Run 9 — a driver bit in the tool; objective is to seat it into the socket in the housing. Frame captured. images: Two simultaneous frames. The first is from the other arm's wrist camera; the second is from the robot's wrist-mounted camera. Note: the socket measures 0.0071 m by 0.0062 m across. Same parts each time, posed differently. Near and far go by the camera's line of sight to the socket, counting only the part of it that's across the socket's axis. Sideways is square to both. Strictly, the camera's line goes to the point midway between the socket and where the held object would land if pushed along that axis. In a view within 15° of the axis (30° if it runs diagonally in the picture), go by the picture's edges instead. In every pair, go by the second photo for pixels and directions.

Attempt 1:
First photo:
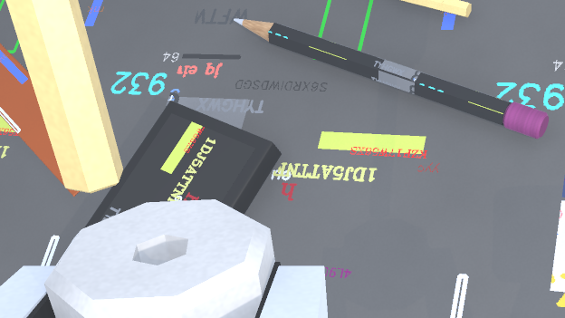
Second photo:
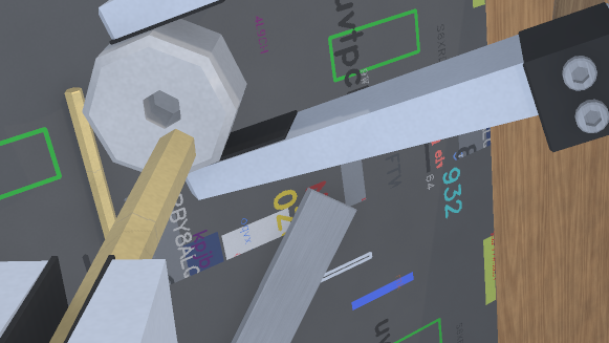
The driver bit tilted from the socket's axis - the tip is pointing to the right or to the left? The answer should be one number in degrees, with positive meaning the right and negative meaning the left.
-0.4
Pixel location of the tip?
(178,145)
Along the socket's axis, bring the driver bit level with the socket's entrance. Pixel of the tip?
(190,121)
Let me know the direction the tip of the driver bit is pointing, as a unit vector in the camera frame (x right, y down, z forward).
[-0.03, -0.48, 0.88]

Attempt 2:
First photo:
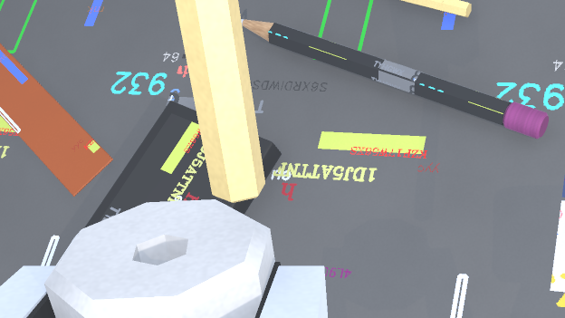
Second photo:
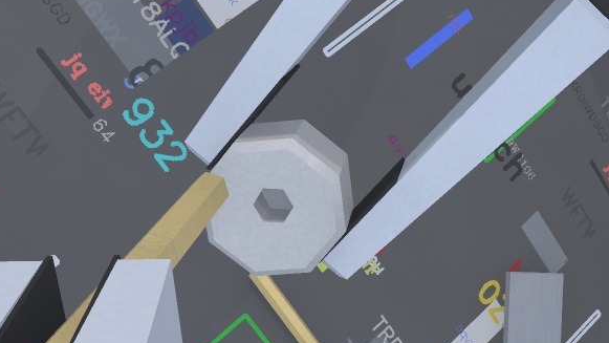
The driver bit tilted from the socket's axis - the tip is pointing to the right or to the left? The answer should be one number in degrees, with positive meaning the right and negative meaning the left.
0.2
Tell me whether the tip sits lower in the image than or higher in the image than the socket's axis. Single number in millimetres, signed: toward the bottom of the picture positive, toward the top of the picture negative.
-4.8
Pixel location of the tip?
(211,189)
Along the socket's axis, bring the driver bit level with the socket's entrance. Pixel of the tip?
(220,178)
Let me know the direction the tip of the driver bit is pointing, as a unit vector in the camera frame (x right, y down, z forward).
[0.05, -0.35, 0.94]

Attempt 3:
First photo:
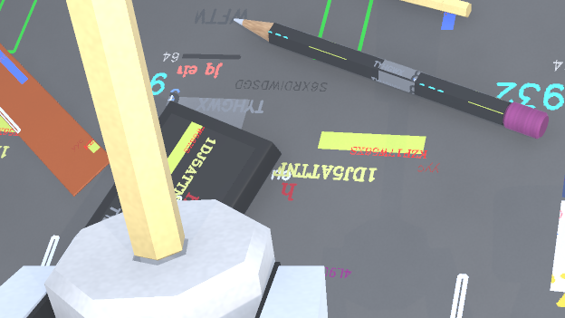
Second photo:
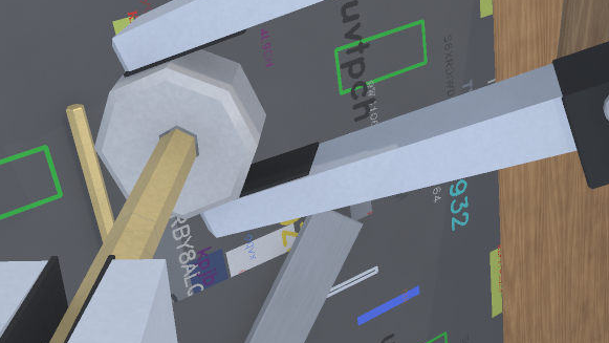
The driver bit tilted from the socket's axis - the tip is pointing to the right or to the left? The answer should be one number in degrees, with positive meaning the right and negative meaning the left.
0.0
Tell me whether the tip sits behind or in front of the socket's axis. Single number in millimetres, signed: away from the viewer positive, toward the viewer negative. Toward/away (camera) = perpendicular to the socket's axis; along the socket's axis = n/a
0.0
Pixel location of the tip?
(178,146)
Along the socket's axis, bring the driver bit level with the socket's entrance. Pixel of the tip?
(179,145)
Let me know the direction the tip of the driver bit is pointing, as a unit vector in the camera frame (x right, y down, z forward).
[-0.03, -0.48, 0.88]
